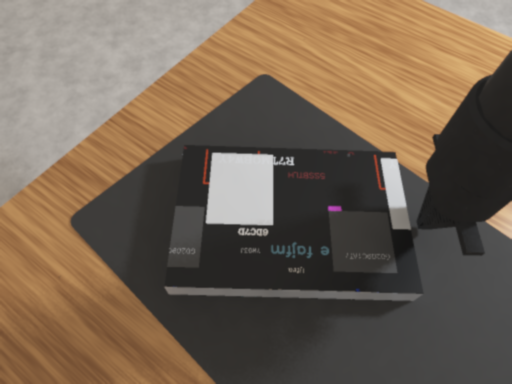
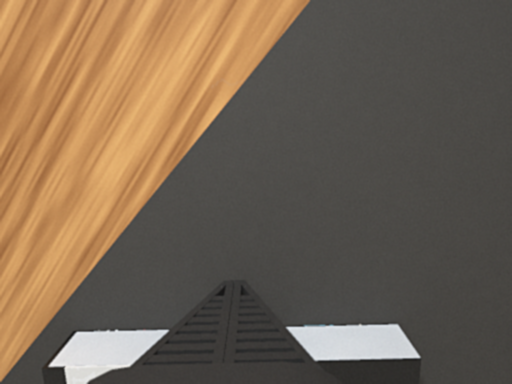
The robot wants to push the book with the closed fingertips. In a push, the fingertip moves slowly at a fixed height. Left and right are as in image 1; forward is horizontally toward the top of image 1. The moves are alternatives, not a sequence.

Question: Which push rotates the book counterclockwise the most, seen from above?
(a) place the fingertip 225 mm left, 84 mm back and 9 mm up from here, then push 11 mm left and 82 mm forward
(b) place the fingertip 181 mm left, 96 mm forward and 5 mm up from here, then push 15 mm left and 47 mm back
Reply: (b)

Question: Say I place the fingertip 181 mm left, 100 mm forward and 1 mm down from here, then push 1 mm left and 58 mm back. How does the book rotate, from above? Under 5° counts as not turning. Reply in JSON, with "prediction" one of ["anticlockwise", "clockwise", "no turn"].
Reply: {"prediction": "anticlockwise"}

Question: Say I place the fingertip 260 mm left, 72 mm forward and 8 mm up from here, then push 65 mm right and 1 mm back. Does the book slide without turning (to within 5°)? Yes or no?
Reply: No

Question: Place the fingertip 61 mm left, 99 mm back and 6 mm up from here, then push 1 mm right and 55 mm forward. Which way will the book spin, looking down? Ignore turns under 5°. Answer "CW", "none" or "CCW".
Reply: CCW

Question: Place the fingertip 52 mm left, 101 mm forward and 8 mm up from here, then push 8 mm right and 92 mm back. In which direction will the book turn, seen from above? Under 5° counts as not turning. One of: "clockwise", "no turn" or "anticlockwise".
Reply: clockwise

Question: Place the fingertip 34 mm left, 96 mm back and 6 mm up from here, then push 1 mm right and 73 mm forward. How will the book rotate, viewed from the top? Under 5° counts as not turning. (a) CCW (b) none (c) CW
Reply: a

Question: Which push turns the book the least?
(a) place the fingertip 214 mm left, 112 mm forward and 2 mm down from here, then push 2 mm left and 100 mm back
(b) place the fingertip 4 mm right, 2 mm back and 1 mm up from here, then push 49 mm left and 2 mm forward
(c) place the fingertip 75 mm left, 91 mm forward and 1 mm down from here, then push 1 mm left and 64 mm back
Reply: (b)

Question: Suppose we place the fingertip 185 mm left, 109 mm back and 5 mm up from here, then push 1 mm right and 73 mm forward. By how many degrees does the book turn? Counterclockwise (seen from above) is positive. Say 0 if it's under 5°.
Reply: -13

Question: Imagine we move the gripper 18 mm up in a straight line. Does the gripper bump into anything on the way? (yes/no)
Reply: no

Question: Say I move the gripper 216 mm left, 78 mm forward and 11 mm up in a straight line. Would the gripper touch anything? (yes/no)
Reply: yes

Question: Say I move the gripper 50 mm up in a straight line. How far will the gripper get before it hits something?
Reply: All the way

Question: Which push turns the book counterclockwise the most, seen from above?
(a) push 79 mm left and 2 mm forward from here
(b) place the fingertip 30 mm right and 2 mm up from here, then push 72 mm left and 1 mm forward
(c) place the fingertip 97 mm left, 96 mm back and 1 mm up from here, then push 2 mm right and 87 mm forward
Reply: (c)

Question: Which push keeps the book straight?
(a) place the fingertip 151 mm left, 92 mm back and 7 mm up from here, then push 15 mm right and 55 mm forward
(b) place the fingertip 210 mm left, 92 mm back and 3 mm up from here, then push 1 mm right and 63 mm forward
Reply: (a)

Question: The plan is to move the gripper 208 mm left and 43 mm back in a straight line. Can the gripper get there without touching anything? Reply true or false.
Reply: false
